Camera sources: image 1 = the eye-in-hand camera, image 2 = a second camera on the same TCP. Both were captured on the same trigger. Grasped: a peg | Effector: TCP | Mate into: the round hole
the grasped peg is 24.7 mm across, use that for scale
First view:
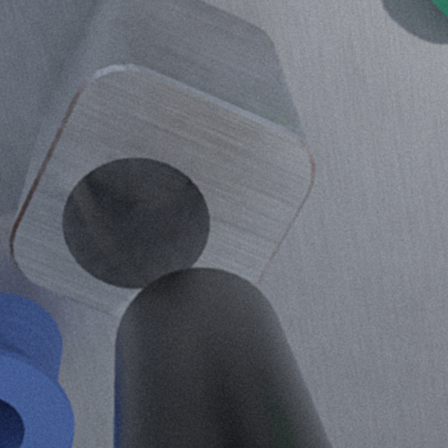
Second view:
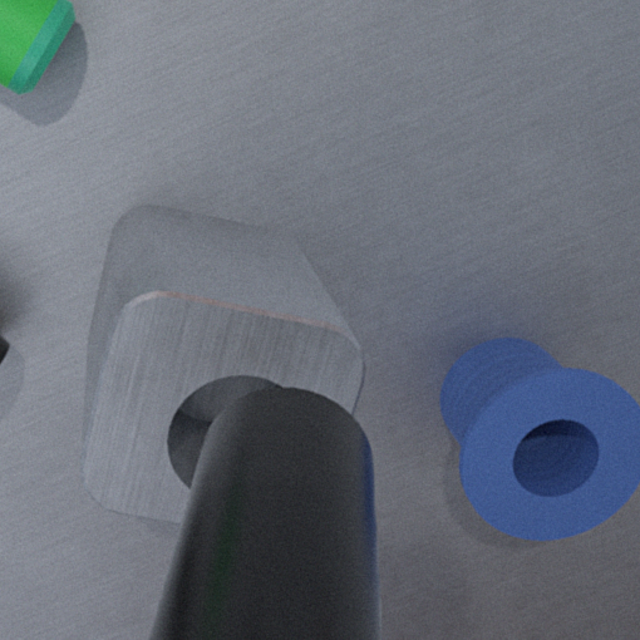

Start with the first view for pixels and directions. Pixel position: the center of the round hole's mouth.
[136, 224]
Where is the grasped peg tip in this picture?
[199, 348]
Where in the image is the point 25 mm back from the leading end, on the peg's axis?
[214, 427]
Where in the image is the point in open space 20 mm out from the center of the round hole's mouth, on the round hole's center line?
[133, 286]
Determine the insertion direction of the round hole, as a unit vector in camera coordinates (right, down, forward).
[-0.01, -0.36, 0.93]
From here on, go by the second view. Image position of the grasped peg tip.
[286, 464]
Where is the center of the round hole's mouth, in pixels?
[238, 441]
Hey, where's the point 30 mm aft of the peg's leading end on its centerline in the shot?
[272, 589]
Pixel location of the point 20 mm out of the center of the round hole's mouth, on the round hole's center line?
[253, 500]
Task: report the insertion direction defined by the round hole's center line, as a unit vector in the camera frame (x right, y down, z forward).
[-0.04, -0.33, 0.94]
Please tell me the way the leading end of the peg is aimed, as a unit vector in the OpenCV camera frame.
[0.18, -0.34, 0.92]
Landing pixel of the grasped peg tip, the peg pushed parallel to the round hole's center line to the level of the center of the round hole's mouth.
[259, 385]
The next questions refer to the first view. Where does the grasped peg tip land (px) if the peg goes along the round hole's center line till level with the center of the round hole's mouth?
[192, 253]
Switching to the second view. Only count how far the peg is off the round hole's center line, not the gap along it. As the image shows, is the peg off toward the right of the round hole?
Yes
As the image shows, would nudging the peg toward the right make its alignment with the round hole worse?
Yes
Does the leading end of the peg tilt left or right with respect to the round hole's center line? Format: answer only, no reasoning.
right
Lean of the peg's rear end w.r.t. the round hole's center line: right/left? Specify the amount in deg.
left, 12°
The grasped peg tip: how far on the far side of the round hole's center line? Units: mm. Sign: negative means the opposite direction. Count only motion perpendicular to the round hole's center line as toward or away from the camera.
-9.2
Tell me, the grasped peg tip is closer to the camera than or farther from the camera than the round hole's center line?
closer
